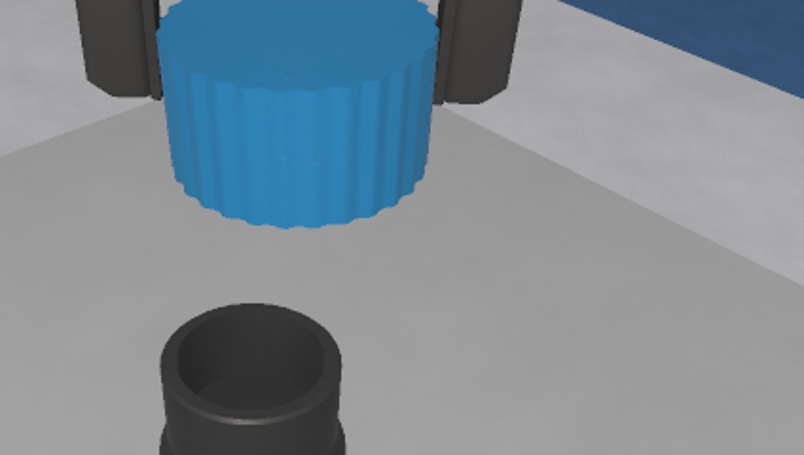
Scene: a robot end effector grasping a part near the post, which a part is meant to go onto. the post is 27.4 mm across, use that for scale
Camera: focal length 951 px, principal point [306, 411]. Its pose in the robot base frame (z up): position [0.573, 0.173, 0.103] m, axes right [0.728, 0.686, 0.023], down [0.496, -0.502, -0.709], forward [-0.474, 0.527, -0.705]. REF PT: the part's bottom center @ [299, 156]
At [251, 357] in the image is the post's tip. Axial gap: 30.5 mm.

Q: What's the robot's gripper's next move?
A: Move the part 6.8 mm left and 5.7 mm closer to the camera. Then guide it straight on.
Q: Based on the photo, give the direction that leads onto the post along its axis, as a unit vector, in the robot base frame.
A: [0.00, 0.00, -1.00]
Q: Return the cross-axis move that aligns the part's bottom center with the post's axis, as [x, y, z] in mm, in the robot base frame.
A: [-0.8, -8.9, 0.0]
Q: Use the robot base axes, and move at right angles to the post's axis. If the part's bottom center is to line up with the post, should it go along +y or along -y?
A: -y
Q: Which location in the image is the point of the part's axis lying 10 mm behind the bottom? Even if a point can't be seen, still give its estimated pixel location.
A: [298, 84]
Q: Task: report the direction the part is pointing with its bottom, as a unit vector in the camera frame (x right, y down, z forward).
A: [0.01, 0.70, 0.71]
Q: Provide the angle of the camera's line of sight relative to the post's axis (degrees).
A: 48
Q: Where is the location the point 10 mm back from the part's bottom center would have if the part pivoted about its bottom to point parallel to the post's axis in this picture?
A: [300, 84]
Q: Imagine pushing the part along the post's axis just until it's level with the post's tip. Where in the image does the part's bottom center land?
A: [295, 333]
